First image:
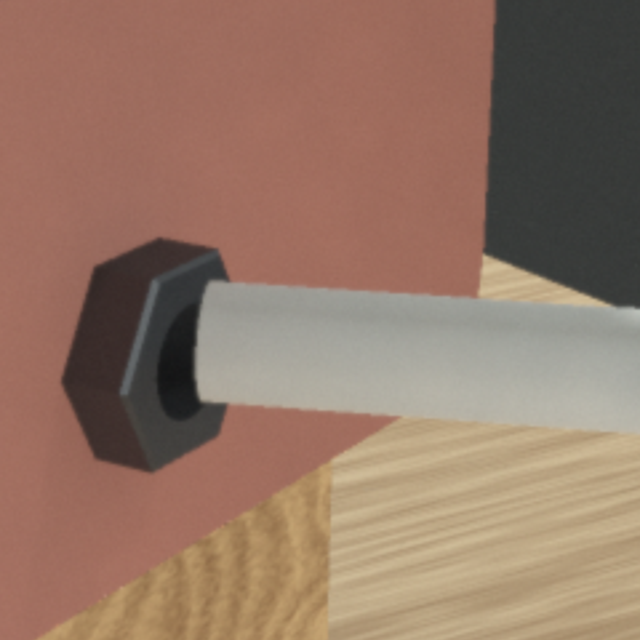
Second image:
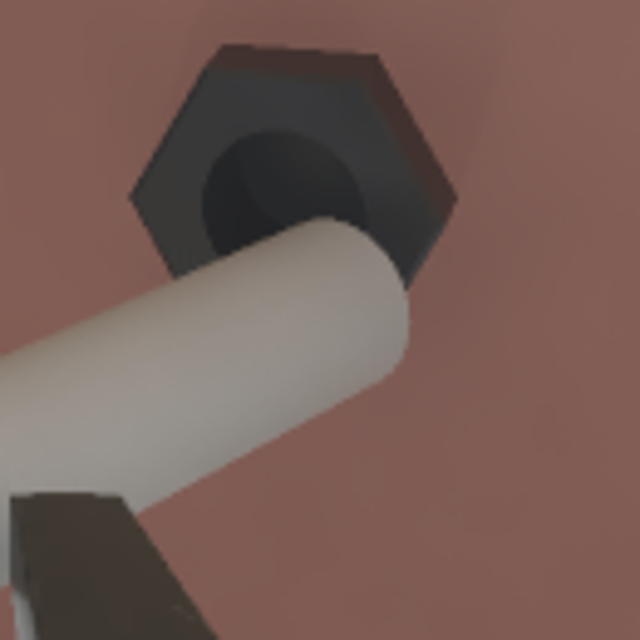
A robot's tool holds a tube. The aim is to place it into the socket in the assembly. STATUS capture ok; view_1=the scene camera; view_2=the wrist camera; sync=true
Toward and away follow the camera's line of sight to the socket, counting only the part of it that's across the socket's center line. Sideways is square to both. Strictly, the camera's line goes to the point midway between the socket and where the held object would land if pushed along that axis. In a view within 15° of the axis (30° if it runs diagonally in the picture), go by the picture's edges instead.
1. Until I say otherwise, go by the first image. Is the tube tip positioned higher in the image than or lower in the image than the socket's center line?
Higher
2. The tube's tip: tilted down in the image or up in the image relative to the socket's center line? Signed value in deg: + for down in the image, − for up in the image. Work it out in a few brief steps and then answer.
Tip at (207, 341)
30 mm back along its center line: (626, 370)
If it were straight, that would be at (585, 421)
The difference has a component of 60.3 px up in the image
At about 14.58 px/mm, that's 60.3 / 14.58 = 4.1 mm
Its rear end leans asin(4.1 / 30) = 8° that way, so its tip points down in the image
So: 8
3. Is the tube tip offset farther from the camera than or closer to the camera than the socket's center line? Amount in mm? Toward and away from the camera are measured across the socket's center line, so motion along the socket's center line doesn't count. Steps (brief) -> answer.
The first image: tip at (207, 341), socket at (190, 361)
The second image: tip at (337, 303), socket at (283, 213)
Let g be the gap along the axis, d the offset away from the first image's camera, and s the offset downward in the first image
s ≈ -1.8 mm
In the first image it looks 0.9 mm out along the axis: 0.86 g + 0.51 d = 0.9
In the second image it looks 4.8 mm across the axis (right is positive): -0.99 d - 0.14 s = 4.8
Solving: g = 3.8 mm, d = -4.6 mm
So: Closer, 4.6 mm
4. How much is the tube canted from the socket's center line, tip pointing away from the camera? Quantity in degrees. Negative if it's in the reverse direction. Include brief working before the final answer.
If it were straight, the tube would be seen about 60° from end-on
It's seen about 80° from end-on
Its rear end leans 80 - 60 = 20° farther from the camera, so its tip points closer to the camera
So: -20
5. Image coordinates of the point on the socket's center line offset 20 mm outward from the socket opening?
(426, 413)
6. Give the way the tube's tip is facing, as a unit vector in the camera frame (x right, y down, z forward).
[-0.97, -0.08, 0.23]
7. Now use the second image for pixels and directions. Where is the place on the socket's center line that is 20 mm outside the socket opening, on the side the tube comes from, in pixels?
(210, 333)
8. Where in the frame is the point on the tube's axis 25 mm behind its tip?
(59, 440)
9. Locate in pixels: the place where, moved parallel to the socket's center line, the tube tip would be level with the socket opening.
(348, 280)
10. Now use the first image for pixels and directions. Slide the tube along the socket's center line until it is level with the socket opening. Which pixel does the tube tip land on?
(164, 332)
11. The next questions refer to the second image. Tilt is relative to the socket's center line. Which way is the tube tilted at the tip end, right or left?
Right
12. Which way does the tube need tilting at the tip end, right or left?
Left
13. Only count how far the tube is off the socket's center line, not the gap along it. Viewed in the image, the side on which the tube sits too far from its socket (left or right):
Right
